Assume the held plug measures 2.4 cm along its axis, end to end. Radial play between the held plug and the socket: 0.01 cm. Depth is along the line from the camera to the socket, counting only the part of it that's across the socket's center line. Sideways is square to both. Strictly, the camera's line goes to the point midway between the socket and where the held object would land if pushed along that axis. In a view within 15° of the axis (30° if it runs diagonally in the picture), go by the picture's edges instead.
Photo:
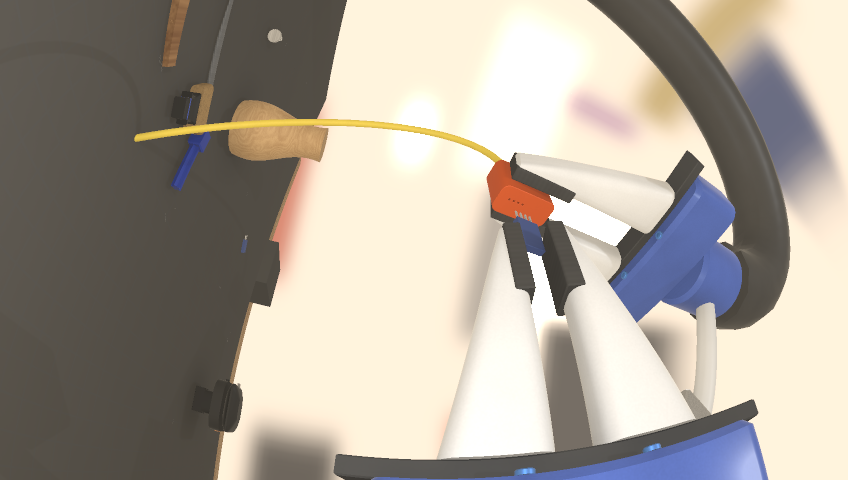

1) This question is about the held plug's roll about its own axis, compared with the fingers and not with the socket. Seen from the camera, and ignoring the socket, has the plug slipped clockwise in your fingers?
Yes
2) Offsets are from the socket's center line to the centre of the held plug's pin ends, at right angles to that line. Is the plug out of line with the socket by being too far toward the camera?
Yes
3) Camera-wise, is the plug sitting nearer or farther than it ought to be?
nearer
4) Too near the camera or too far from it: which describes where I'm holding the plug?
Too near the camera.
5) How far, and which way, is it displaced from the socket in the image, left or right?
1 mm right
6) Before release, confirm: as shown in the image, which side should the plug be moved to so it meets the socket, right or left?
Left
